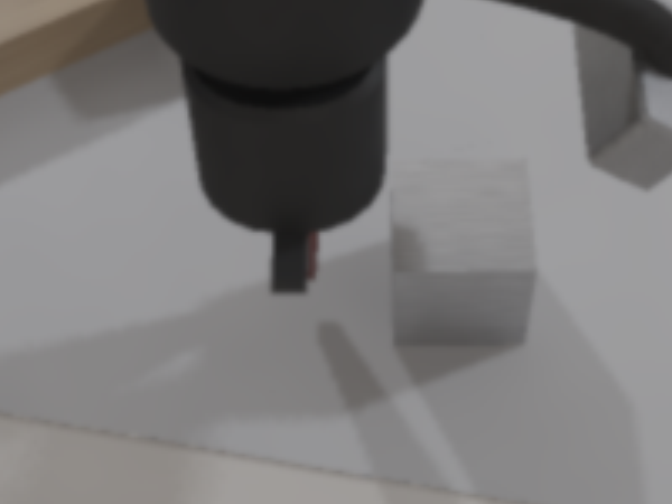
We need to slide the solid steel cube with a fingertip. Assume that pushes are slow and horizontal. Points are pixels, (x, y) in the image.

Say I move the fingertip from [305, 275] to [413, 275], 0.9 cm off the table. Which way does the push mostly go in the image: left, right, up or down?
right

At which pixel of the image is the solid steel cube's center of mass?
[459, 253]

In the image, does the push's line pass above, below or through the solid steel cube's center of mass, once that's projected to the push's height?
Through it

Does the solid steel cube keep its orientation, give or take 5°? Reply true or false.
true
